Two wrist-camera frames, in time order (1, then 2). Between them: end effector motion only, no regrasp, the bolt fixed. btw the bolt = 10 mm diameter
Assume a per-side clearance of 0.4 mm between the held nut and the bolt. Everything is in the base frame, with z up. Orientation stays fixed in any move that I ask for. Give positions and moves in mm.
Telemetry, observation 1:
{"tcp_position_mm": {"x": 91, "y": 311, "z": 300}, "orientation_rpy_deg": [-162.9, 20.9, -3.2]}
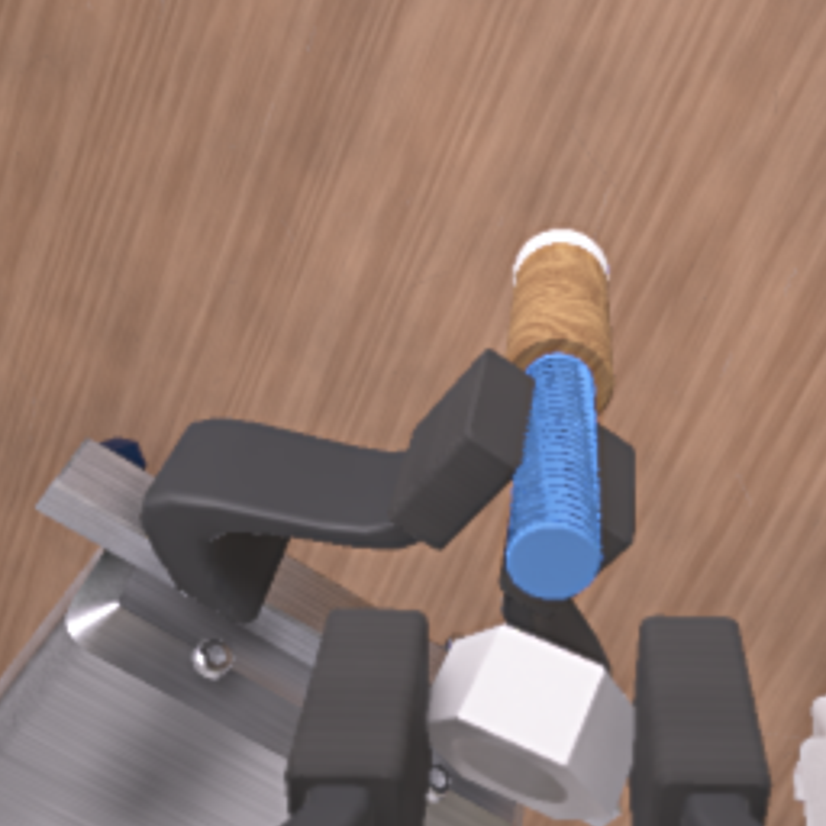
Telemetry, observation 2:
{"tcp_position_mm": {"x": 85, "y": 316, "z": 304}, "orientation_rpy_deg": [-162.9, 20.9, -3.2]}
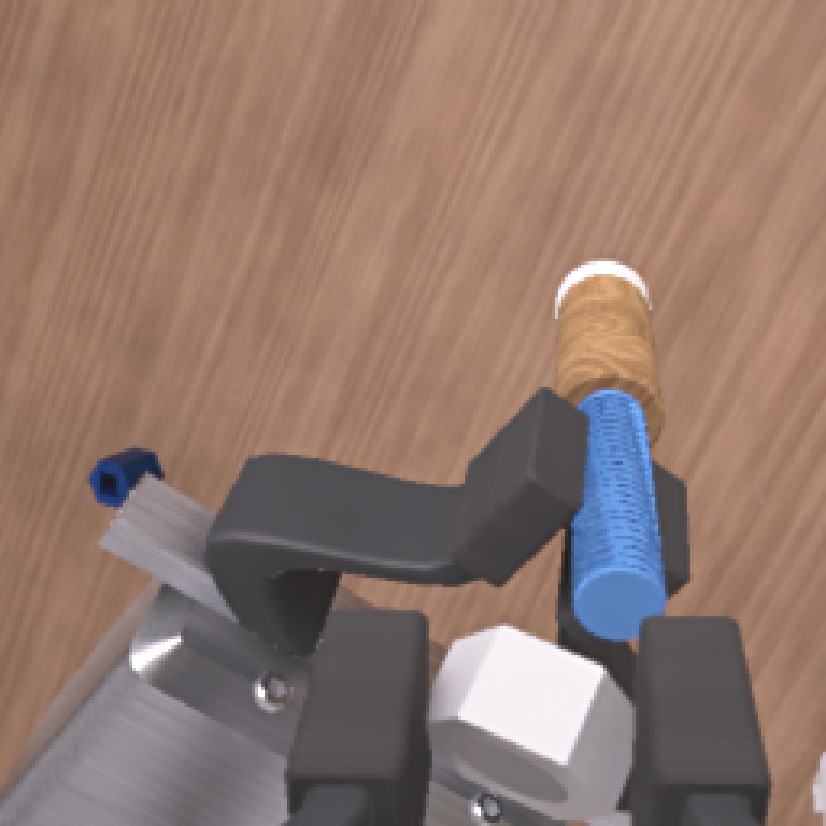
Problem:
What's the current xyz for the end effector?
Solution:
{"x": 85, "y": 316, "z": 304}
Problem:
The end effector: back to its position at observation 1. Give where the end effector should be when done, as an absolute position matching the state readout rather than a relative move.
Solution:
{"x": 91, "y": 311, "z": 300}
